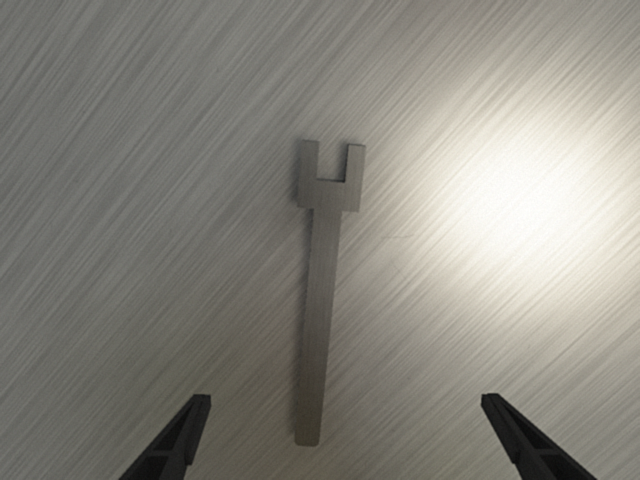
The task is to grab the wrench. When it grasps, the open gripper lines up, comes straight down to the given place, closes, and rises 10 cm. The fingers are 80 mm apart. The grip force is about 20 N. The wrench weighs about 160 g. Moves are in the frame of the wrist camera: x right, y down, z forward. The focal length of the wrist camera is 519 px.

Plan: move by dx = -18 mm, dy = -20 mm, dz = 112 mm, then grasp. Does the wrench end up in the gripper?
Yes

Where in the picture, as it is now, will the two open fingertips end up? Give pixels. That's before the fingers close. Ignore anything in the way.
[221, 292] and [378, 292]

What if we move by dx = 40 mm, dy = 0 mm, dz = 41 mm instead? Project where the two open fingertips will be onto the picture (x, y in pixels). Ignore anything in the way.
[340, 365] and [552, 365]
